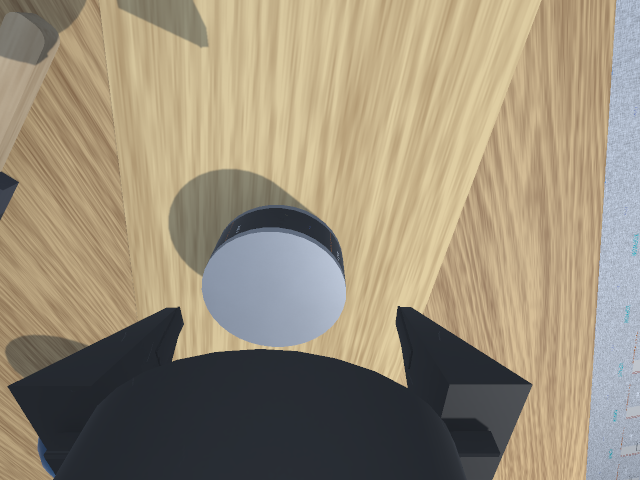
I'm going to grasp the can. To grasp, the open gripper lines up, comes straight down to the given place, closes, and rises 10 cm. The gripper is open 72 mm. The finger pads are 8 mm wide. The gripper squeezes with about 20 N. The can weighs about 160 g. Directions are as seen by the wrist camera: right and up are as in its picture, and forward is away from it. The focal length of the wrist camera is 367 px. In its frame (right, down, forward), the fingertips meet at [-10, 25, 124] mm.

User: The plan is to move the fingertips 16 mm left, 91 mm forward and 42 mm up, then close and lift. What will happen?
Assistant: It slips out as the fingers close.

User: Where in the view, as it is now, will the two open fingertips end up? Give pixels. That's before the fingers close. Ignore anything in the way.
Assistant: [212, 211] and [336, 211]
